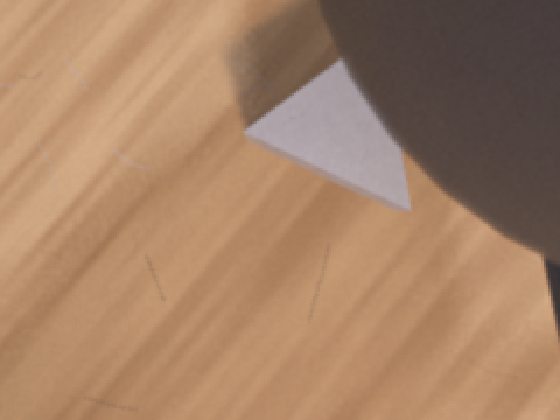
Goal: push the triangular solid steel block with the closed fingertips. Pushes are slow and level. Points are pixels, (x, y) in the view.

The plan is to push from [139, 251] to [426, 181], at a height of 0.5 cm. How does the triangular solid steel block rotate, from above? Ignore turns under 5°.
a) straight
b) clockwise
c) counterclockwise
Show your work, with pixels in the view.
In the view, it goes mostly right.
The center of mass is at [340, 128]. Projected to the push's height, it's at [338, 132].
The push's line passes below the center of mass.
Pushing right, below the center of mass, turns it counterclockwise.
Answer: c
